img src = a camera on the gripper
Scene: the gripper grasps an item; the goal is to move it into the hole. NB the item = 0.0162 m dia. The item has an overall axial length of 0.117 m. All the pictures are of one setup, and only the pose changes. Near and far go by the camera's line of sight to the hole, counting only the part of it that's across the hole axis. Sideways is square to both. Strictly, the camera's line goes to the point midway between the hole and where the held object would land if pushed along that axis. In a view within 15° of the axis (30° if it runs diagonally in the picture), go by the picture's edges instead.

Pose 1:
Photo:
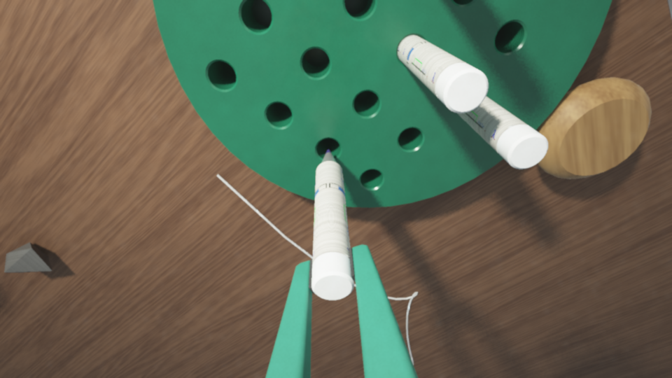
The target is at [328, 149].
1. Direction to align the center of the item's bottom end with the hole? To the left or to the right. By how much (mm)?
0 mm

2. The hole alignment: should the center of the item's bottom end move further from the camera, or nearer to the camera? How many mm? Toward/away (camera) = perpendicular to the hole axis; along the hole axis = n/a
0 mm

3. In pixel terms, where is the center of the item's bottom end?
[328, 150]

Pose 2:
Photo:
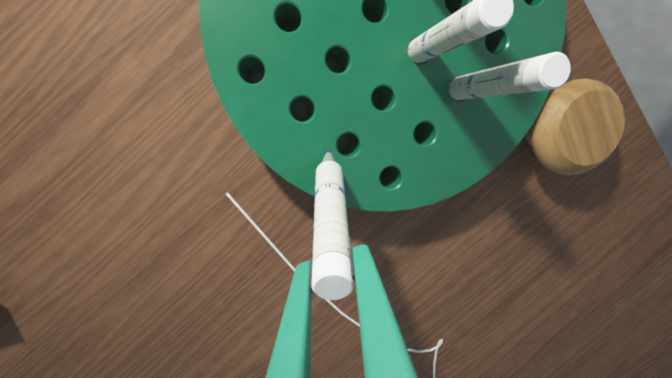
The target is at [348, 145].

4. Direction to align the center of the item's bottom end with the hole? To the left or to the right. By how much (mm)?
15 mm right

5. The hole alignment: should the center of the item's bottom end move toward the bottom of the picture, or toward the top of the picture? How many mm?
3 mm up

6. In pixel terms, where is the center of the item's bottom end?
[328, 150]

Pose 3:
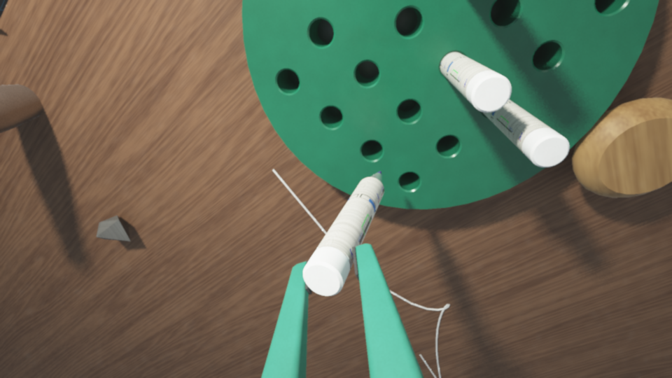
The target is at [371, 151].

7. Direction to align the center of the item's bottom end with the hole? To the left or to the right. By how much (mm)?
7 mm left

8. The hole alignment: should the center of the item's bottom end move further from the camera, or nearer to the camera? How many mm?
4 mm nearer

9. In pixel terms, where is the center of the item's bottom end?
[380, 172]

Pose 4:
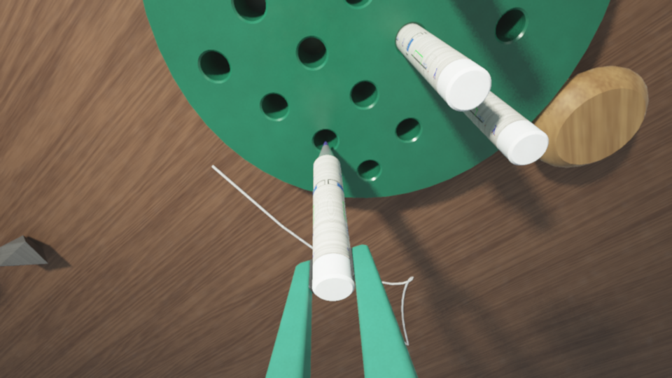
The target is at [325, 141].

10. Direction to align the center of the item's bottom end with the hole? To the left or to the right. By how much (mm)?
0 mm

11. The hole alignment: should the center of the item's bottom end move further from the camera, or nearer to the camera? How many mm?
0 mm

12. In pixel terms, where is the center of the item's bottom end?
[325, 142]

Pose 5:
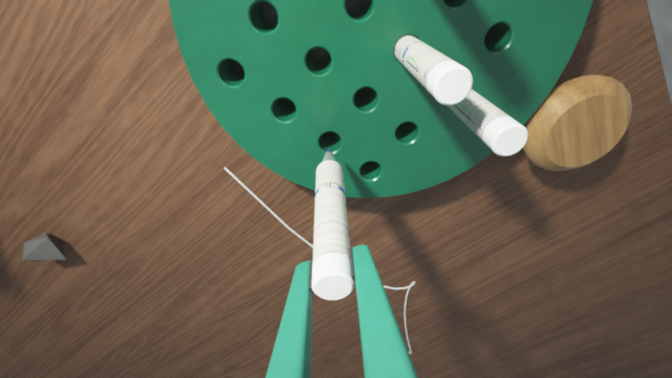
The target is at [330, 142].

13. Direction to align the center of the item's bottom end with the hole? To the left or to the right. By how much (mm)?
1 mm right

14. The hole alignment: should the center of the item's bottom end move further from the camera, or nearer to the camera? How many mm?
3 mm further

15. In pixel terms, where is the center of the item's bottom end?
[328, 149]

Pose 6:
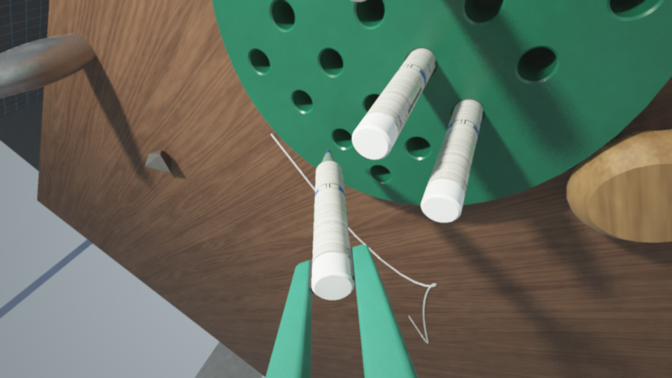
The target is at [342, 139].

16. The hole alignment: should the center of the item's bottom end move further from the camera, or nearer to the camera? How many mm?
6 mm further

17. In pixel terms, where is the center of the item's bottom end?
[328, 150]

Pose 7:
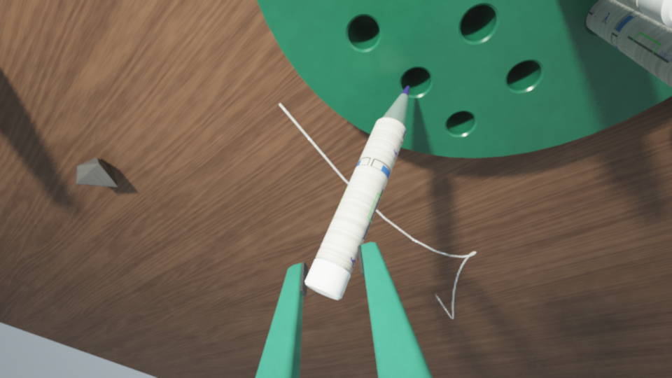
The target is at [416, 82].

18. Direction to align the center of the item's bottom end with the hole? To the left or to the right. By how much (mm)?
4 mm right

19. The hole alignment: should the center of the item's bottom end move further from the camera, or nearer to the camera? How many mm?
3 mm further

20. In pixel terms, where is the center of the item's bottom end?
[408, 87]
